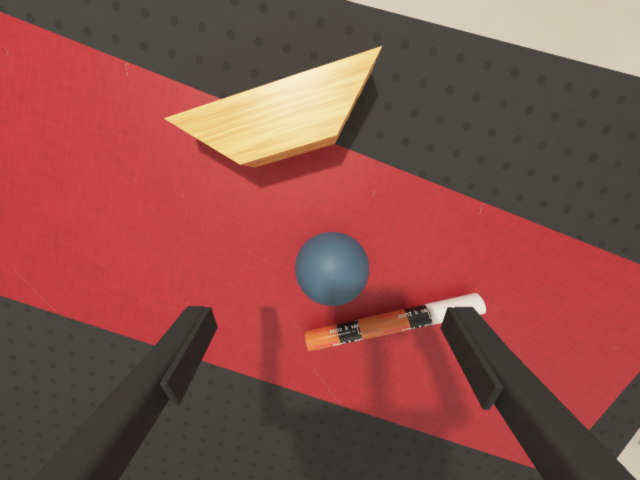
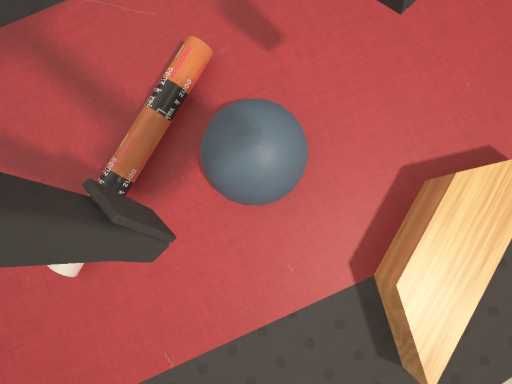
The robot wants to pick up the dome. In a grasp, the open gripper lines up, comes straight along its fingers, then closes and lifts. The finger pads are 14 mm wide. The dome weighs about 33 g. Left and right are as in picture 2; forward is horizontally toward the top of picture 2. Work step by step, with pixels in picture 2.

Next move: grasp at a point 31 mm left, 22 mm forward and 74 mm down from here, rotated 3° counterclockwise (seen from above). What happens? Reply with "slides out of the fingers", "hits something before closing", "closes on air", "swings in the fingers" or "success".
Open fingertips: [145, 186] and [276, 45]
Their height above the table: 9 mm
Way in: a finger hits the marker at [117, 190].
Answer: hits something before closing
